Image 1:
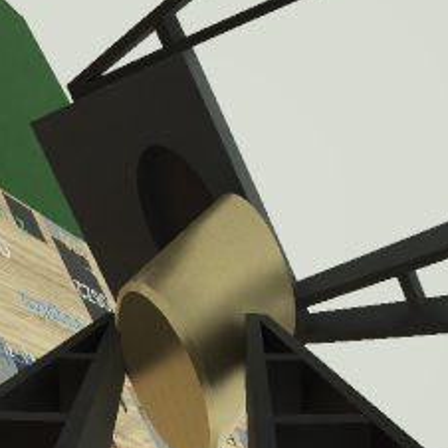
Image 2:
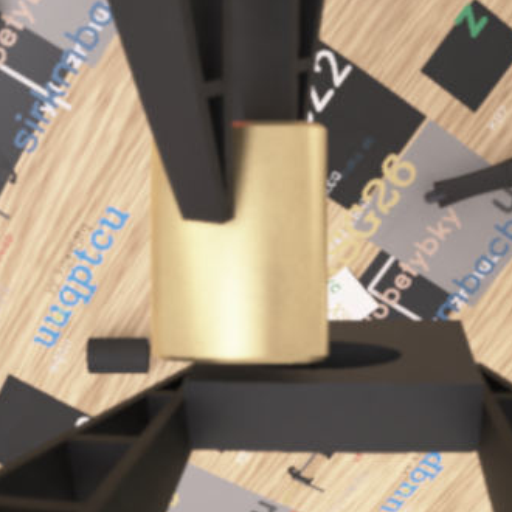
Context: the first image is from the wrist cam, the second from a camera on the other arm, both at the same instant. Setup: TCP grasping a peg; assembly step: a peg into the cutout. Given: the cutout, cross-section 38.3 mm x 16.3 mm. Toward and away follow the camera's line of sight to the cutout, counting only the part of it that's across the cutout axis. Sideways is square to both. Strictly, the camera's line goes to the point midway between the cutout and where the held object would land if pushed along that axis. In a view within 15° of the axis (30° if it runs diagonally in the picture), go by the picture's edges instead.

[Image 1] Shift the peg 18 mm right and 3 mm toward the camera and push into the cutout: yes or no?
No. That move goes the wrong way. Swing the peg's rear end 11.0° right and 12.8° toward the camera, pivoting on its leading end. Twist it 6.9° counterclockwise, as seen from its rear end. Move the peg 18 mm left and 3 mm toward the camera. Then slide it straight in.
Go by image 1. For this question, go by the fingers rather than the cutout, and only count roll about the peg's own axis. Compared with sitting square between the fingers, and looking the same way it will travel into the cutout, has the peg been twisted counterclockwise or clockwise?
counterclockwise
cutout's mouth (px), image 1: [186, 225]
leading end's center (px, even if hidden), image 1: [255, 272]
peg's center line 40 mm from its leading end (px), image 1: [181, 361]
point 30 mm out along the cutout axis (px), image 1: [162, 265]
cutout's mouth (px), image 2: [314, 354]
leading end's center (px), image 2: [238, 359]
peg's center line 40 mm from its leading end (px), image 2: [236, 164]
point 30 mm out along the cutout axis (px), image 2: [311, 218]
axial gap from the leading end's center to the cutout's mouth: 3 mm
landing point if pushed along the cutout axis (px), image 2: [239, 373]
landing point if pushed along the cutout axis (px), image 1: [256, 268]
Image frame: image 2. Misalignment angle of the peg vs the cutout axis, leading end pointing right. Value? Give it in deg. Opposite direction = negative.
-1.3
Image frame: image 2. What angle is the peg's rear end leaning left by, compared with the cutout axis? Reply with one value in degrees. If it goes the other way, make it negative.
-1.3
